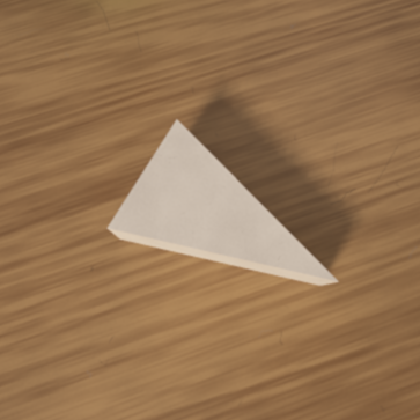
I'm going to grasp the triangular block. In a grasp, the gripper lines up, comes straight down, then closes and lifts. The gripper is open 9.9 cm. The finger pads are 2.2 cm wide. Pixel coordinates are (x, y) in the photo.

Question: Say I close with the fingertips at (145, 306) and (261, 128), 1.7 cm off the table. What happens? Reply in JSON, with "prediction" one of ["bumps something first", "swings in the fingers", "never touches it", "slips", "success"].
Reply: {"prediction": "success"}
